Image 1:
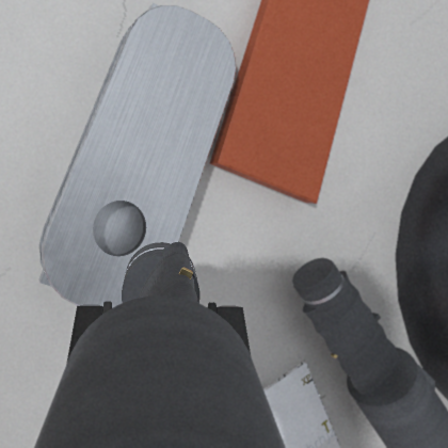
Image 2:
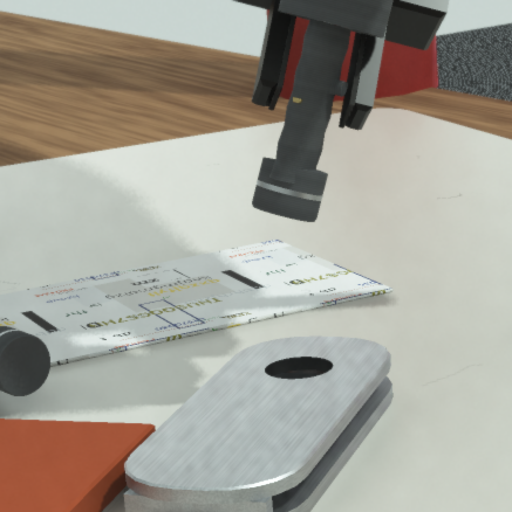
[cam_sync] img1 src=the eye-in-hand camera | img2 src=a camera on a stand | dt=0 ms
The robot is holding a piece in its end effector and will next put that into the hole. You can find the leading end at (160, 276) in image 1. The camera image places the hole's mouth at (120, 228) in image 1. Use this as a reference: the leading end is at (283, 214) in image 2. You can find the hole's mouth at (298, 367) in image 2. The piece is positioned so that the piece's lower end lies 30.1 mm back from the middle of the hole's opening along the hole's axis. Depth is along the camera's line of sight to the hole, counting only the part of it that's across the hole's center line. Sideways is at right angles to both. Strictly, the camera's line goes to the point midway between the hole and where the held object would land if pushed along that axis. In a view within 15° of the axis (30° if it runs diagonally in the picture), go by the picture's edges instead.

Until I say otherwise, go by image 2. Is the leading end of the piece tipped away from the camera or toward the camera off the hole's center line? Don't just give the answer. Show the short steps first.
If it were straight, the piece would be seen about 76° from end-on
It's seen about 85° from end-on
Its back end leans 85 - 76 = 9° away from the camera, so its leading end points toward the camera
Answer: Toward
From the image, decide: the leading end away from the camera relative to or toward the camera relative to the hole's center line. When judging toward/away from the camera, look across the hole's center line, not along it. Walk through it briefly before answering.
Image 2: leading end at (283, 214), hole at (298, 367)
Image 1: leading end at (160, 276), hole at (120, 228)
Let g be the gap along the axis, d the offset away from image 2's camera, and s the offset to the right in image 2
s ≈ -0.6 mm
In image 2 it looks 30.5 mm out along the axis: 0.95 g + 0.32 d = 30.5
In image 1 it looks 5.5 mm across the axis (down is positive): 0.94 d + 0.35 s = 5.5
Solving: g = 30.1 mm, d = 6.1 mm
Answer: Away
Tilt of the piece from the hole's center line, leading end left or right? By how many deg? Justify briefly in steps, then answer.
Leading end at (283, 214)
30 mm back along its center line: (321, 63)
If it were straight, that would be at (271, 61)
The difference has a component of 49.5 px right
At about 5.2 px/mm, that's 49.5 / 5.2 = 9.5 mm
Its back end leans asin(9.5 / 30) = 18° that way, so its leading end points left
Answer: Left, 18°
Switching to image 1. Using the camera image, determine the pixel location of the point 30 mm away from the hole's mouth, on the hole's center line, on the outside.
(158, 243)
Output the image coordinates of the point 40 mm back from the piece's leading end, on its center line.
(160, 405)
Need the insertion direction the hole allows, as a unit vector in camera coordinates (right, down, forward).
[-0.32, 0.11, 0.94]
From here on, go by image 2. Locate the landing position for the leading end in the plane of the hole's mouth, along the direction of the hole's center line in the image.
(294, 358)
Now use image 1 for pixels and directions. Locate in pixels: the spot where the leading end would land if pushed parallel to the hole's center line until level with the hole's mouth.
(121, 252)
